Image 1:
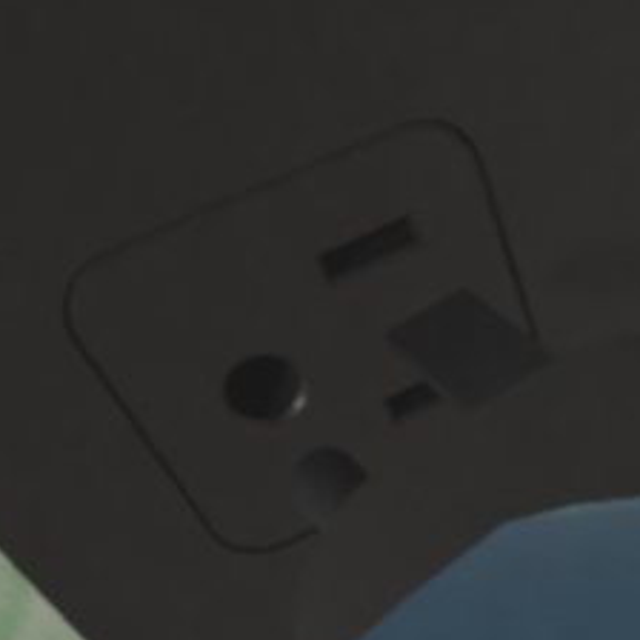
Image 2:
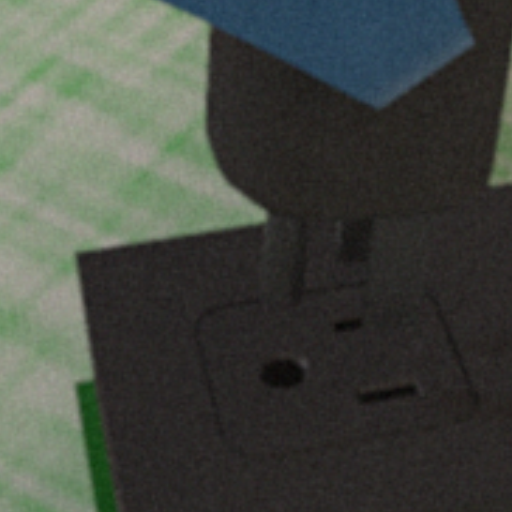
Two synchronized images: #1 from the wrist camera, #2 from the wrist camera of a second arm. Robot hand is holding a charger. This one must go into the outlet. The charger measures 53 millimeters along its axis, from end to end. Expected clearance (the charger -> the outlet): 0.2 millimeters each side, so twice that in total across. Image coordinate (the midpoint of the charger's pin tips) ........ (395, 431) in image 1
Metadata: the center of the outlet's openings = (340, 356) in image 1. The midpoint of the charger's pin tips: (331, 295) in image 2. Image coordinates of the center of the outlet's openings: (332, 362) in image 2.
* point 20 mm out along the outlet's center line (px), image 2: (328, 227)
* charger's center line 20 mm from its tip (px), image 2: (347, 143)
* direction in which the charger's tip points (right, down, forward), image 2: [-0.08, 0.81, 0.58]
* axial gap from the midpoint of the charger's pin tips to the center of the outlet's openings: 10.2 mm
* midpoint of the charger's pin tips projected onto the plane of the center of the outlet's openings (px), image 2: (333, 362)
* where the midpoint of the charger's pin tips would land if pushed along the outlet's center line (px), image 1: (341, 354)
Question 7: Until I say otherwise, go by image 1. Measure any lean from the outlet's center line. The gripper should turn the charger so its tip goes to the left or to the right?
So the tip goes to the right.
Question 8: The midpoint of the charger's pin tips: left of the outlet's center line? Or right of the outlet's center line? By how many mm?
right, 0.1 mm
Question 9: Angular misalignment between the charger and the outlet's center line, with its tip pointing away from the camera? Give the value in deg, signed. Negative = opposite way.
1.8
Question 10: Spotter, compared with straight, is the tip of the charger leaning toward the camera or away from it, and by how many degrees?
Away from the camera, 1.8°
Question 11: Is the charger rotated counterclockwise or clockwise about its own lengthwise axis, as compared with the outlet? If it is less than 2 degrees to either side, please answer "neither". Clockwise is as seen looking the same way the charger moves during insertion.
neither
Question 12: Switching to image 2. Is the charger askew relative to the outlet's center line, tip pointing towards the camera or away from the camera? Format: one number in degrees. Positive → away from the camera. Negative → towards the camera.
-4.2
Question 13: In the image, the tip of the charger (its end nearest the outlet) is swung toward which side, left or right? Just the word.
left
